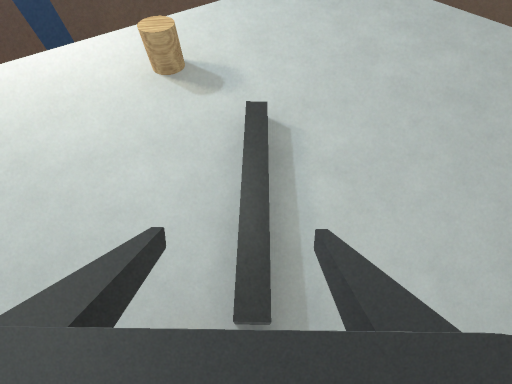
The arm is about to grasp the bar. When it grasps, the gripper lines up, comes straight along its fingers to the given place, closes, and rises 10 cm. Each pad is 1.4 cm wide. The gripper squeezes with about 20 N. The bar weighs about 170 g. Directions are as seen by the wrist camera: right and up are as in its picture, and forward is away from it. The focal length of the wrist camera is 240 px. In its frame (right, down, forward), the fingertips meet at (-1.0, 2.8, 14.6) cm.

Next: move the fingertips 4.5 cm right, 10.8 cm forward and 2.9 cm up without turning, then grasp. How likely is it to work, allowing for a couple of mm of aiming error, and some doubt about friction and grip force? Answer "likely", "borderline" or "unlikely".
unlikely

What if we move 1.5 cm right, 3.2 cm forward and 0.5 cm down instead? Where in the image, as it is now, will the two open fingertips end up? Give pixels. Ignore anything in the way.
(201, 235) and (324, 237)

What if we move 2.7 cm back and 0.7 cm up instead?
(144, 232) and (327, 234)

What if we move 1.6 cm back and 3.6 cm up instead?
(154, 177) and (321, 178)

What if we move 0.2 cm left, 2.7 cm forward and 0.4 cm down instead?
(176, 234) and (302, 236)

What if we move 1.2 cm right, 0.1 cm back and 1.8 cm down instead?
(183, 267) and (334, 269)

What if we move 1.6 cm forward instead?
(174, 232) and (308, 234)

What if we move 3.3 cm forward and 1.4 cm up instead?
(182, 209) and (303, 211)

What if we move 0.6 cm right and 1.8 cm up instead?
(175, 208) and (324, 209)
